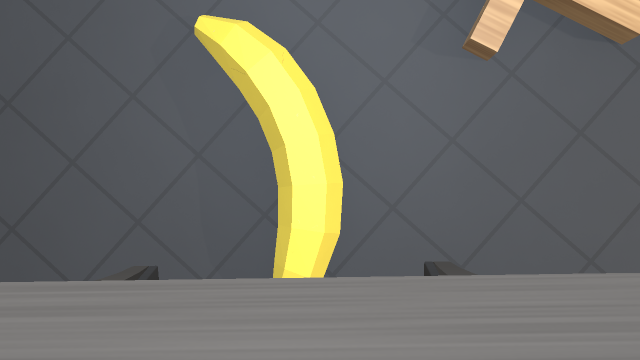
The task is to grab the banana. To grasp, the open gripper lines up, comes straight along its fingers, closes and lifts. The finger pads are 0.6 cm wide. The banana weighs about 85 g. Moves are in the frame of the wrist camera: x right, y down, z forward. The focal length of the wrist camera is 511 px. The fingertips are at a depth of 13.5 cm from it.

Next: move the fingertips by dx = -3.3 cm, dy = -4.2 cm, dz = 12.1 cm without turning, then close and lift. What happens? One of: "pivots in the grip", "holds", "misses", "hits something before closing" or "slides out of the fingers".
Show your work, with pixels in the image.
Open fingertips: (169, 146) and (309, 143)
Their height above the table: 1.7 cm
Way in: a finger hits the banana at (312, 152).
Answer: hits something before closing

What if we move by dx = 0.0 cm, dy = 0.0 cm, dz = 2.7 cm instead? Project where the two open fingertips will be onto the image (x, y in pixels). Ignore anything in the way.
(185, 259) and (406, 256)

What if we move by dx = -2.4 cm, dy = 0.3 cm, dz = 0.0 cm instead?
(69, 287) and (333, 283)
